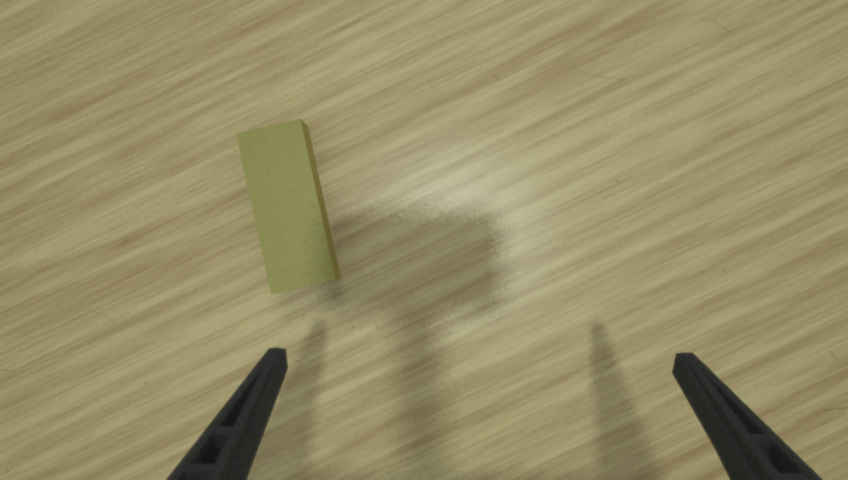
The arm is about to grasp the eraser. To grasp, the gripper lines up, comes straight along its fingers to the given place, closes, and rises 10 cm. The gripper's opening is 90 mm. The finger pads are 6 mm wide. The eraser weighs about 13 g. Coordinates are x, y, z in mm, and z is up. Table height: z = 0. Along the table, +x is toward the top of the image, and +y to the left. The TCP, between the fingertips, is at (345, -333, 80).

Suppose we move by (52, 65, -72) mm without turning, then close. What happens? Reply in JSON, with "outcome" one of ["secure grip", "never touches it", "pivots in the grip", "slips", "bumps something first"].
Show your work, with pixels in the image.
Open fingertips: (154, 172) and (407, 174)
Their height above the table: 9 mm
Way in: clear.
The fingers overlap it by 5 mm from their tips.
Width at the pads: 24 mm
Once gripped, the pads press on it about 15° from head-on.
Weight: about 13 g
Center of mass: (289, 207)
The pads can hold that.
Answer: {"outcome": "secure grip"}
